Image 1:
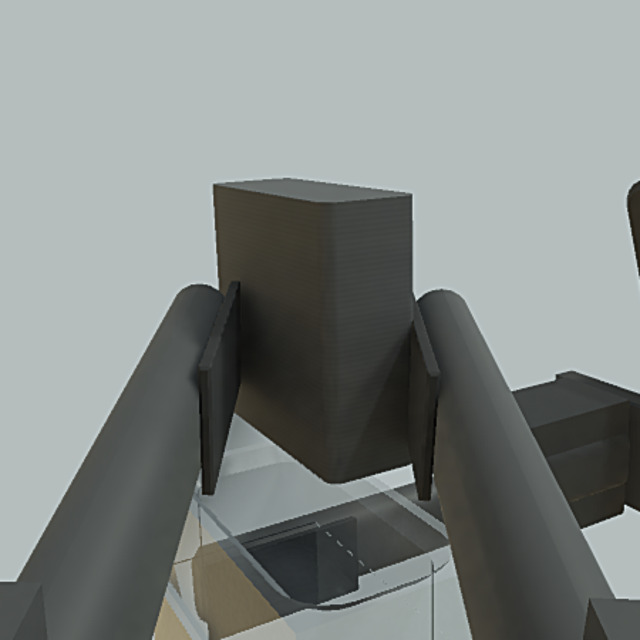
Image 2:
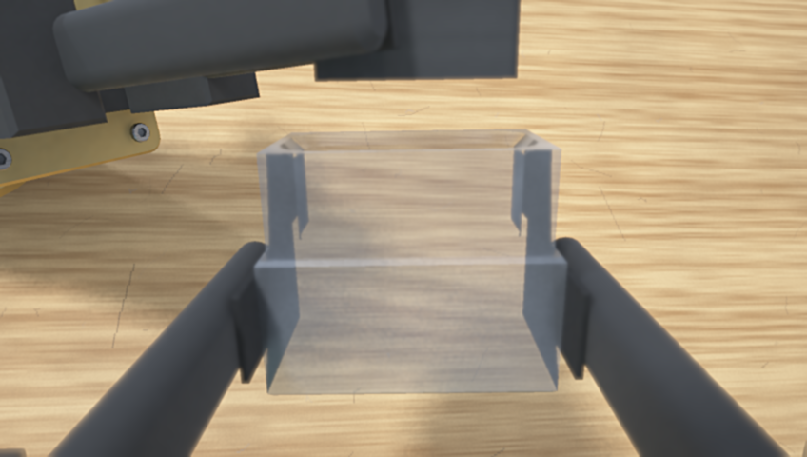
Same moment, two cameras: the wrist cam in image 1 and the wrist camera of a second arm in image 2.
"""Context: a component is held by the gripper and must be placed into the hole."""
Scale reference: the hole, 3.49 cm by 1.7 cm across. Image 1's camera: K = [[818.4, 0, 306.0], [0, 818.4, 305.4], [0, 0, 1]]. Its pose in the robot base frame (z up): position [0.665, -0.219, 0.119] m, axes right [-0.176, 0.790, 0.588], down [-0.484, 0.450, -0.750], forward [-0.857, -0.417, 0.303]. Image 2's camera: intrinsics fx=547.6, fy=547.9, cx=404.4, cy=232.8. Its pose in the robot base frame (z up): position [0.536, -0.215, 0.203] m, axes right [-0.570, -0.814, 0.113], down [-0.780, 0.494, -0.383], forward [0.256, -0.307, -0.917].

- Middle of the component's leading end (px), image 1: (310, 430)
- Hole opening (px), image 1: (303, 508)
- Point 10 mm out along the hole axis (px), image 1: (300, 430)
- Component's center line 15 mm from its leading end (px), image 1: (306, 308)
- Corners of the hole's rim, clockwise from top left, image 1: (186, 471), (298, 444), (450, 554), (310, 603)
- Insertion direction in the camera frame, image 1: [0.03, 0.97, 0.23]
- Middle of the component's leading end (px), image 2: (415, 79)
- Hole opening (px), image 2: (408, 139)
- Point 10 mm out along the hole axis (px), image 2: (407, 73)
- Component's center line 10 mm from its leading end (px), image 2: (414, 6)
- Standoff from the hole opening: 9.2 mm
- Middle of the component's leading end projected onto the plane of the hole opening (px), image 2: (415, 141)
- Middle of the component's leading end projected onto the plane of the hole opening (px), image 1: (313, 501)
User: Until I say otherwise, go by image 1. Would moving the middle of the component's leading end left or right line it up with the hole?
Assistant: Left
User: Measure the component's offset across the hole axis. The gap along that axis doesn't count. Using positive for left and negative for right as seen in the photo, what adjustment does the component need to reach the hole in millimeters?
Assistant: +1.2 mm
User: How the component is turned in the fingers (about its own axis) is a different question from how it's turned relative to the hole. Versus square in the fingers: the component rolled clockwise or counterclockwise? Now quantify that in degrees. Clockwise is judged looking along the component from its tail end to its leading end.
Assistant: 29° counterclockwise
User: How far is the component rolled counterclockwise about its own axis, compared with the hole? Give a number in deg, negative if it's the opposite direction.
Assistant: 0
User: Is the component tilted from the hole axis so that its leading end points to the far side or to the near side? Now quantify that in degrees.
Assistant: 0°
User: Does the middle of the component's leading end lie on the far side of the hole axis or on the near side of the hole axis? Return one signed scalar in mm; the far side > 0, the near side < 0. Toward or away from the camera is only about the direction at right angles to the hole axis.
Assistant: 1.9
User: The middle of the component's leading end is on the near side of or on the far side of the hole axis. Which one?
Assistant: Far side
